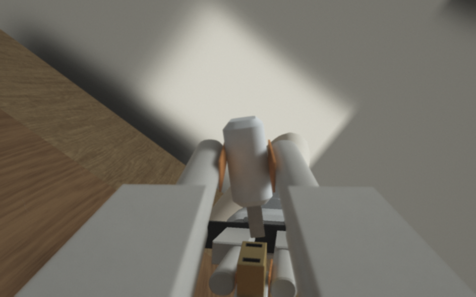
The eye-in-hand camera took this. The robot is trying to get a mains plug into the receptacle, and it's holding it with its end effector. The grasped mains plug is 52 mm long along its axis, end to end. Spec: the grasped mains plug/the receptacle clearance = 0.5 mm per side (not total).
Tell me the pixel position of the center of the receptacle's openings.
(252, 252)
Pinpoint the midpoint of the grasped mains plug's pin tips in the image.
(257, 231)
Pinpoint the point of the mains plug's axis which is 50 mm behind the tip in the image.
(243, 122)
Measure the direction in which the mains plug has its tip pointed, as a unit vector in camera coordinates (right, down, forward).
[0.13, 0.98, 0.14]
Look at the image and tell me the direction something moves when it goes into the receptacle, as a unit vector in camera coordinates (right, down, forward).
[0.00, 0.97, 0.26]
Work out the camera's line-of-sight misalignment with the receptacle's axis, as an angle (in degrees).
58°
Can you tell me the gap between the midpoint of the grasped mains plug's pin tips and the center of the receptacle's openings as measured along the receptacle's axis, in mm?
10.8 mm
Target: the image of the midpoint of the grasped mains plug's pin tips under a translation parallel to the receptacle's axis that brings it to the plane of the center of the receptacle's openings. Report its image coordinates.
(257, 252)
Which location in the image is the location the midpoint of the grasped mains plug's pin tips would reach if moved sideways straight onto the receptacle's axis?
(252, 231)
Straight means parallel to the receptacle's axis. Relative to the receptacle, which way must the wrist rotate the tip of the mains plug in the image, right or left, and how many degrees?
Left, 8 degrees
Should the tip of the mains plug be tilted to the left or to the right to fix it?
The tip should be tilted to the left.
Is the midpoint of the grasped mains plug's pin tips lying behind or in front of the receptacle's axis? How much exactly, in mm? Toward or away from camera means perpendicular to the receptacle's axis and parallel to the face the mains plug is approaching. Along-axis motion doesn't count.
in front, 0.1 mm
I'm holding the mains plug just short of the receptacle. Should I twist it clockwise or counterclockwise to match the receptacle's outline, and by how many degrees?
Clockwise, 6 degrees.
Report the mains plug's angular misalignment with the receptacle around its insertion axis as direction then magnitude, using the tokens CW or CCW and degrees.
CCW 6
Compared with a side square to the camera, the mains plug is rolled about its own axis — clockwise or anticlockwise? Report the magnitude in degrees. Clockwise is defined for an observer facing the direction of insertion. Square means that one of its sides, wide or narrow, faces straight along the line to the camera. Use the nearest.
clockwise, 2°
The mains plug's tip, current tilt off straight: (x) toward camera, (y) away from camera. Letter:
x
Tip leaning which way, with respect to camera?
Toward the camera.
